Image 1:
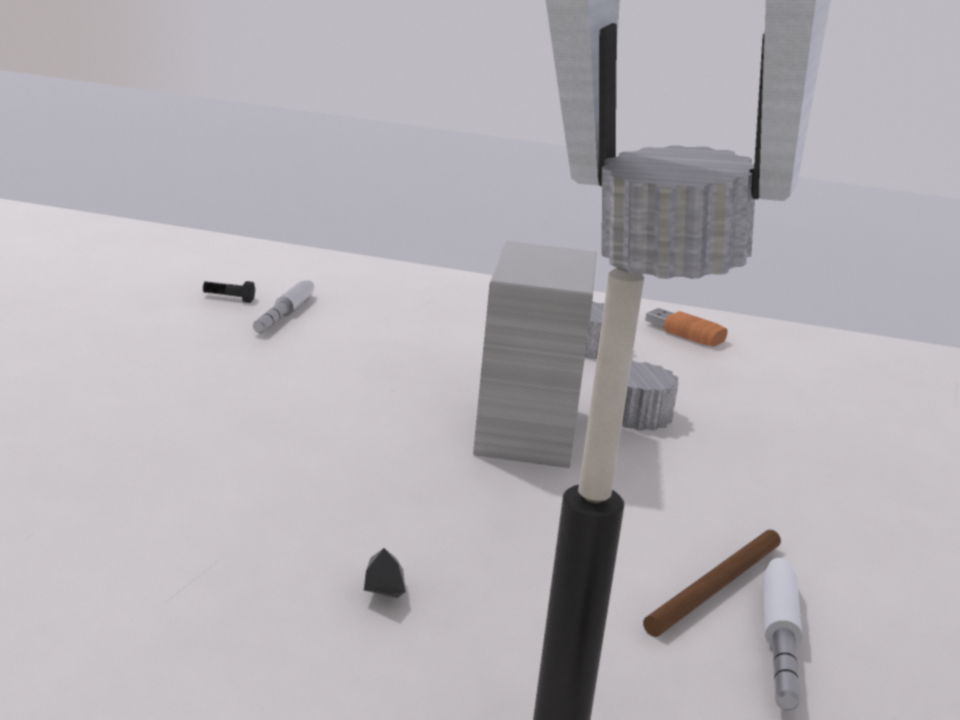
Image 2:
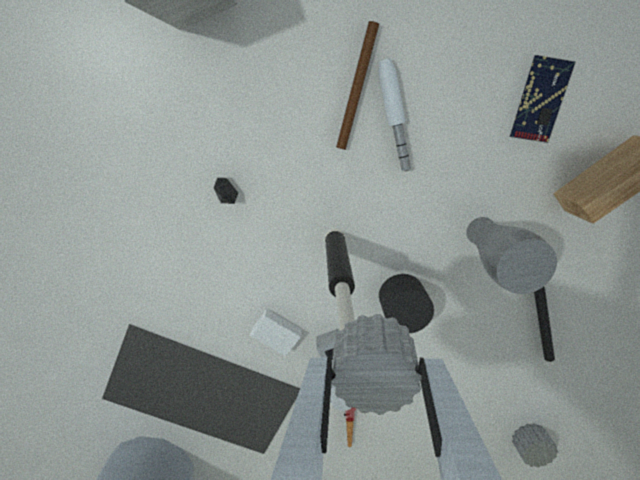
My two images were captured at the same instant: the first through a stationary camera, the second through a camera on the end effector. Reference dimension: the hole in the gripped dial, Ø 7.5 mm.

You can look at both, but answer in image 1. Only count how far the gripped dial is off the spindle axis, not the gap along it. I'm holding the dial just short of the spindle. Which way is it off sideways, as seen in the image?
Right.

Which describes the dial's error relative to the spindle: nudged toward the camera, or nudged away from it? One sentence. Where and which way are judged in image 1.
It's nudged away from the camera.

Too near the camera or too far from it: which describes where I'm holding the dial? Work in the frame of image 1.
Too far from it.

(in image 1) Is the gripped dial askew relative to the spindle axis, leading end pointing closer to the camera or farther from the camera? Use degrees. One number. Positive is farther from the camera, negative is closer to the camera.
4

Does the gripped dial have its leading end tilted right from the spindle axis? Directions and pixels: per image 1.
yes

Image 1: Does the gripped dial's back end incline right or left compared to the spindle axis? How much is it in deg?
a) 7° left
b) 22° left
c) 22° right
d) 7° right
a
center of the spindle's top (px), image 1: [627, 269]
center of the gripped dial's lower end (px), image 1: [675, 252]
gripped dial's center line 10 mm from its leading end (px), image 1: [677, 204]
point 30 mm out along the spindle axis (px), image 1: [649, 119]
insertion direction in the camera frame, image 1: [-0.09, 0.92, 0.39]
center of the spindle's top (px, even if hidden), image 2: [351, 350]
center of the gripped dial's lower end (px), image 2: [373, 346]
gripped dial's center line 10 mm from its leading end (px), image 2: [375, 365]
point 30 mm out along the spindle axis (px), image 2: [359, 409]
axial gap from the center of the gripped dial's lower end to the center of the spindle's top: 4.2 mm
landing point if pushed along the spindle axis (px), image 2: [372, 339]
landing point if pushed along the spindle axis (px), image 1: [672, 271]
